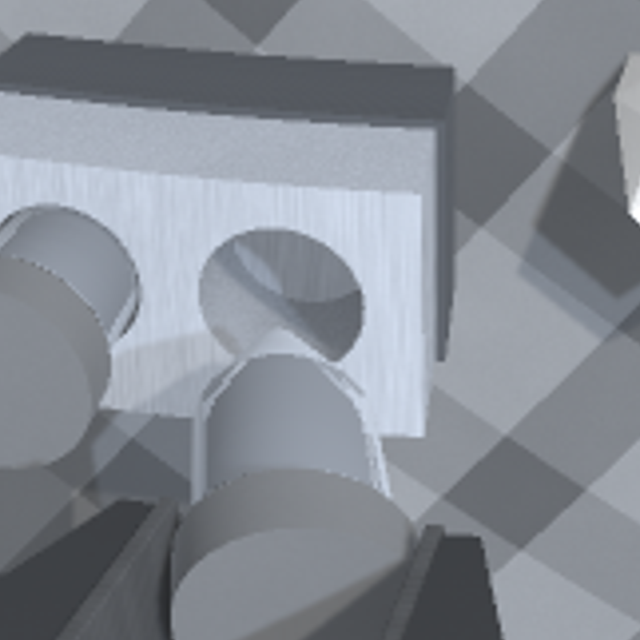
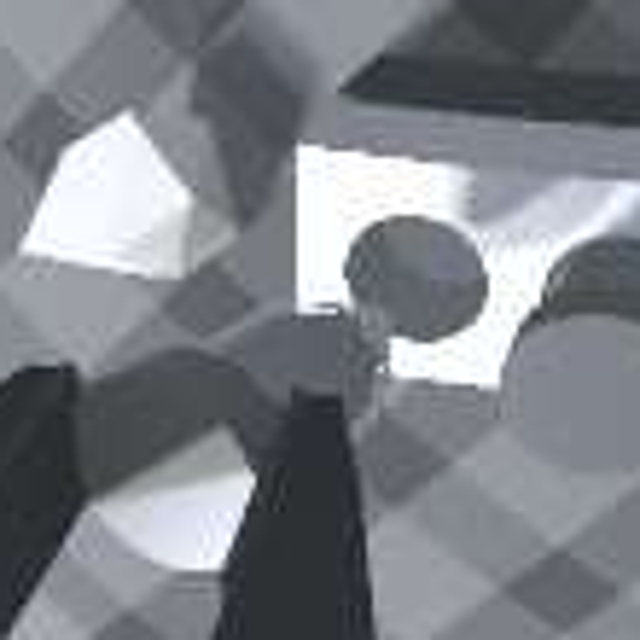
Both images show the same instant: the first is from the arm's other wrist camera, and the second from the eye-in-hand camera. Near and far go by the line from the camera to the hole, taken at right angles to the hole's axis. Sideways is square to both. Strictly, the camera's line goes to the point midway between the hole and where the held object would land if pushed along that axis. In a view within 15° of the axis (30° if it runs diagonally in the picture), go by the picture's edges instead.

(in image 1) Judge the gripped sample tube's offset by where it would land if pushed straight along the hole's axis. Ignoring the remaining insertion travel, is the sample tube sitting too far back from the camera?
No.
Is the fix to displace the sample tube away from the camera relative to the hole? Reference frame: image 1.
Yes
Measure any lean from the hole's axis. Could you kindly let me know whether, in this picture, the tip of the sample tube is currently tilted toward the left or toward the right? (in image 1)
The tip is tilted toward the left.
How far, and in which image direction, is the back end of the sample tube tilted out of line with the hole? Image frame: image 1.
12° to the right
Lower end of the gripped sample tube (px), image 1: [277, 346]
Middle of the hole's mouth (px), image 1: [280, 303]
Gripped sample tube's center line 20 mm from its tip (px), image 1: [286, 447]
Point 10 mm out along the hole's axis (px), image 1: [266, 340]
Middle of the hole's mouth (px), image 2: [415, 280]
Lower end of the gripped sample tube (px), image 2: [377, 324]
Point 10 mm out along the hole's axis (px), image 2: [396, 310]
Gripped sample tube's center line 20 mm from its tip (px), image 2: [299, 380]
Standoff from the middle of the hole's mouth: 13 mm
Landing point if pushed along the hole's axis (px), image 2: [402, 284]
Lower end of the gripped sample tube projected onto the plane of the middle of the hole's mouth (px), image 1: [295, 297]
